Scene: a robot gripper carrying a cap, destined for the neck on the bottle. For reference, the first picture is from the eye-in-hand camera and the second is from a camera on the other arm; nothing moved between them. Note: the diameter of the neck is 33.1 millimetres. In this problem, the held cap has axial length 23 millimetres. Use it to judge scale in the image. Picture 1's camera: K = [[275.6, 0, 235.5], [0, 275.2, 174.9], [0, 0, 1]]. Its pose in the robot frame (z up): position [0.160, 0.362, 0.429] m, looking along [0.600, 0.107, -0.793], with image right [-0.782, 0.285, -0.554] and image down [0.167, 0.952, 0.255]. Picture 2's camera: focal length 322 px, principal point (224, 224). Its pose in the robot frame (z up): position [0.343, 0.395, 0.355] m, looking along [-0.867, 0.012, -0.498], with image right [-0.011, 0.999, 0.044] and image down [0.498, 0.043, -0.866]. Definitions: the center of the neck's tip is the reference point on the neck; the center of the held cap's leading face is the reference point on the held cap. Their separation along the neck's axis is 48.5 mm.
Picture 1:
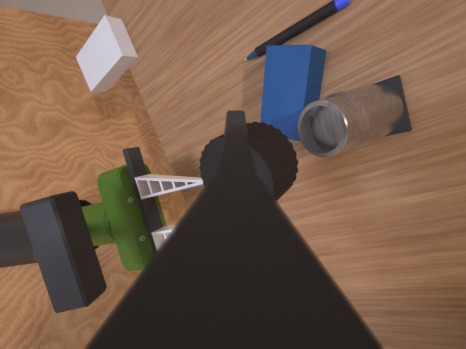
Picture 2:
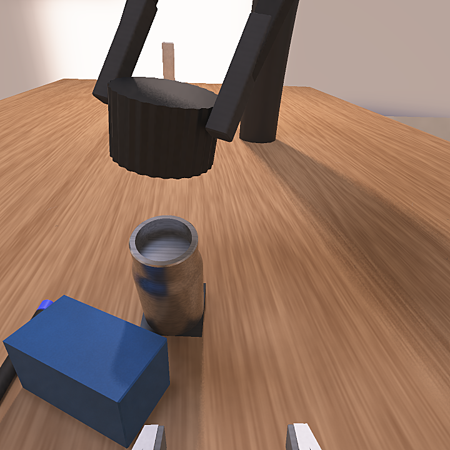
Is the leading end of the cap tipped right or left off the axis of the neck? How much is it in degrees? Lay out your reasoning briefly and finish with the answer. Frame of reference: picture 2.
Leading end at (163, 155)
20 mm back along its center line: (167, 99)
If it were straight, that would be at (156, 103)
The difference has a component of 11.1 px right
At about 3.07 px/mm, that's 11.1 / 3.07 = 3.6 mm
Its rear end leans asin(3.6 / 20) = 10° that way, so its leading end points left
Answer: 10° left
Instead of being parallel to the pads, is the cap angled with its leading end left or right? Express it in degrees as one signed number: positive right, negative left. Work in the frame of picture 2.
-2
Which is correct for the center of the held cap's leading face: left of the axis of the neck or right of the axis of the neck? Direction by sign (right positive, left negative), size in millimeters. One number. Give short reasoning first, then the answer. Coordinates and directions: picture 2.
Leading end at (163, 155), neck at (163, 238)
Gap along the axis ≈ 48.5 mm
Pushed straight on, it lands at (173, 240)
Its miss has a component of 9.2 px right
Scale that way ≈ 2.12 px/mm
Offset = 9.2 / 2.12 = 4.3 mm
Answer: 4.3
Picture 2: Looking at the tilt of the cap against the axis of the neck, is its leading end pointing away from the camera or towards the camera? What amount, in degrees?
11° towards
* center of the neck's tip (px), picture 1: (320, 130)
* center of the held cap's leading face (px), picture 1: (261, 160)
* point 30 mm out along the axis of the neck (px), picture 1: (285, 141)
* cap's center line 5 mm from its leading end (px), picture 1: (255, 164)
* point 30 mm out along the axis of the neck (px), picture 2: (156, 191)
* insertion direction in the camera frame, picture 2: [-0.04, 0.68, 0.73]
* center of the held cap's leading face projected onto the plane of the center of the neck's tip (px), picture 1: (320, 138)
